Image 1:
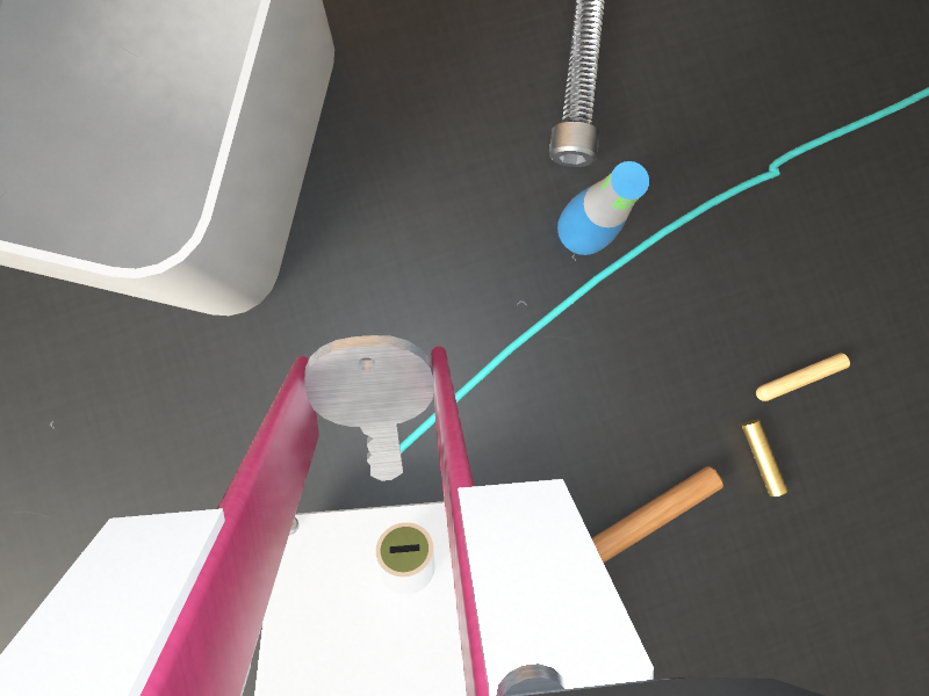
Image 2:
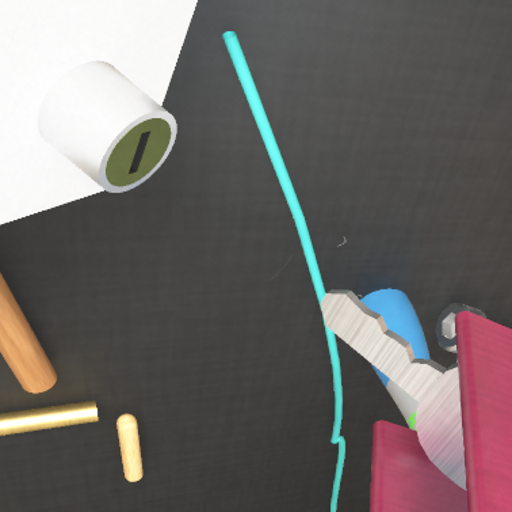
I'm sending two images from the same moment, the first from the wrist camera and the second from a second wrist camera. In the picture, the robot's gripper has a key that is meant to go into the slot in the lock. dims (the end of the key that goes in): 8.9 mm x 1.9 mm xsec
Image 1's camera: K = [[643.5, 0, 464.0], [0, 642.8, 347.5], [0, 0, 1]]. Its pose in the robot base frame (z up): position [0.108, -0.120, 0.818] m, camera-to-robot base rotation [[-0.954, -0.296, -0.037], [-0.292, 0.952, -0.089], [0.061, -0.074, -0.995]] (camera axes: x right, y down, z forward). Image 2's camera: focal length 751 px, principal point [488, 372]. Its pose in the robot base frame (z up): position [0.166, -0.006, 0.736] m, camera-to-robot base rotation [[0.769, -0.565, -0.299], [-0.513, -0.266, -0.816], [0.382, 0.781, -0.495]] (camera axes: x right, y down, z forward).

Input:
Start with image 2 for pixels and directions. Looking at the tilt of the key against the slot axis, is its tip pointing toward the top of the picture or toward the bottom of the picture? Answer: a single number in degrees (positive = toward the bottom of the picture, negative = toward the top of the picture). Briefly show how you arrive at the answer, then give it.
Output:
Tip at [325, 296]
30 mm back along its center line: [456, 404]
If it were straight, that would be at [455, 404]
The difference has a component of 0.6 px toward the top of the picture
At about 5.62 px/mm, that's 0.6 / 5.62 = 0.1 mm
Its back end leans asin(0.1 / 30) = 0° that way
Answer: 0
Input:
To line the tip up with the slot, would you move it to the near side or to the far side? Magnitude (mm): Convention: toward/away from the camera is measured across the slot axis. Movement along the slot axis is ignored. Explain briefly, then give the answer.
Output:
Image 2: tip at [325, 296], slot at [139, 152]
Image 1: tip at [386, 477], slot at [404, 548]
Let g be the gap along the axis, d the offset away from image 2's camera, and s the offset downward in image 2
s ≈ -1.5 mm
In image 2 it looks 36.7 mm out along the axis: 0.89 g + 0.46 d = 36.7
In image 1 it looks -2.0 mm across the axis (right is positive): 0.7 d + 0.71 s = -2.0
Solving: g = 41.9 mm, d = -1.3 mm
Answer: 1.3 mm to the far side
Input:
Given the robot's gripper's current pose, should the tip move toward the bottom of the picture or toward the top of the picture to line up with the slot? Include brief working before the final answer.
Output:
Tip at [325, 296], slot at [139, 152]
Gap along the axis ≈ 42.0 mm
Pushed straight in, it lands at [142, 144]
Its miss has a component of 8.7 px toward the top of the picture
Scale that way ≈ 5.66 px/mm
Offset = 8.7 / 5.66 = 1.5 mm
Answer: Down
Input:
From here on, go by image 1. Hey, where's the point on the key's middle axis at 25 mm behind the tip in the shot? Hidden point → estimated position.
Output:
[376, 420]
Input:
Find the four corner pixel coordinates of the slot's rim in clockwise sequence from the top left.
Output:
[389, 546], [419, 544], [419, 550], [389, 553]
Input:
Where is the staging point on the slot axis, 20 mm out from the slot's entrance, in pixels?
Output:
[400, 517]
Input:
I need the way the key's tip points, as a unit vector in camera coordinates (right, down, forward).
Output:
[0.00, 0.68, 0.74]
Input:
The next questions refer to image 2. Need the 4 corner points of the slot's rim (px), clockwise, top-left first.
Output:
[141, 133], [150, 130], [137, 171], [127, 174]
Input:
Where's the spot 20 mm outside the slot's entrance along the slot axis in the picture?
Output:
[226, 225]
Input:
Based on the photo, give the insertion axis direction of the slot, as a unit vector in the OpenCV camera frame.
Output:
[-0.77, -0.64, -0.02]
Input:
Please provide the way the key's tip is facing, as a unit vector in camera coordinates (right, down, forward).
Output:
[-0.77, -0.64, -0.02]
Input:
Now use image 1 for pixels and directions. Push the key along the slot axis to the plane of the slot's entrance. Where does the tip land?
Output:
[398, 549]
